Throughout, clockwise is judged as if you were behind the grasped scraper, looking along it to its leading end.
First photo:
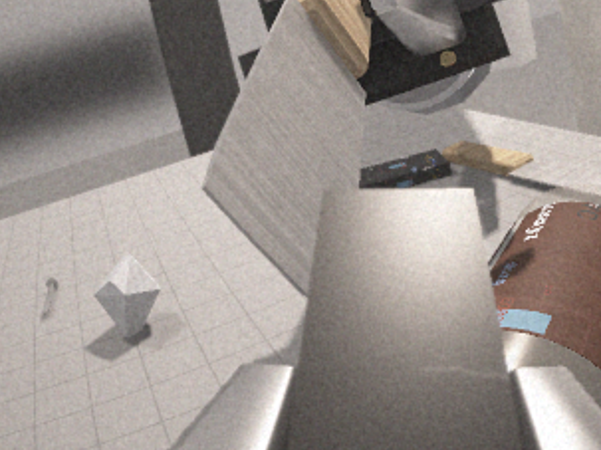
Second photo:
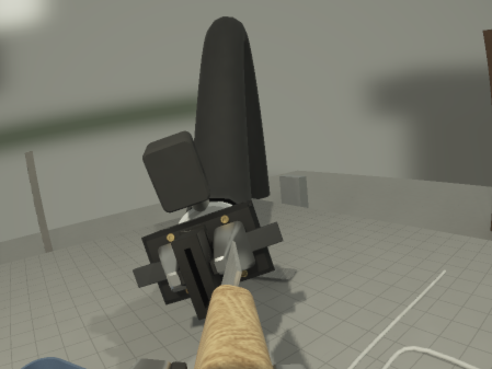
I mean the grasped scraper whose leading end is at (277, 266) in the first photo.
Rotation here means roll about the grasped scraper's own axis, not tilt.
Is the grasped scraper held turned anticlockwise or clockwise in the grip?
clockwise
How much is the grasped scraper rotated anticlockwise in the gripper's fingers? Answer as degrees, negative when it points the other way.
-12
